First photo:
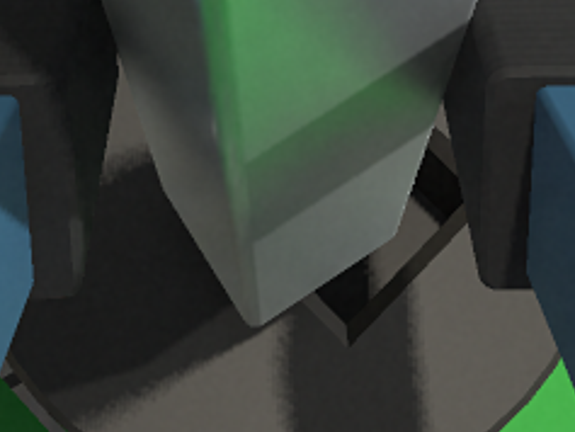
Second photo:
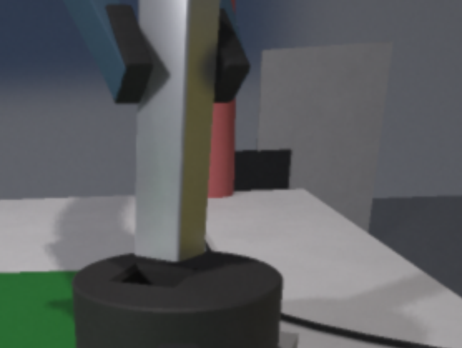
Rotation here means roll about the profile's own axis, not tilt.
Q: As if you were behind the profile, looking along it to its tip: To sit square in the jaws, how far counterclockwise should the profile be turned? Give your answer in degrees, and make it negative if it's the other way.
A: -32
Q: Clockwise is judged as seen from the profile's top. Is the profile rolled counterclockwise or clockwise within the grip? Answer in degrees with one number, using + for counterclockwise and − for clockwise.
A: +32
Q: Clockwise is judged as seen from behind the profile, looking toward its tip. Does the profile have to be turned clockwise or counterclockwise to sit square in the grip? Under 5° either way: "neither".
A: clockwise
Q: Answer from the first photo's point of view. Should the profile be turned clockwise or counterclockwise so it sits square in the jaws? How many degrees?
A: clockwise, 32°
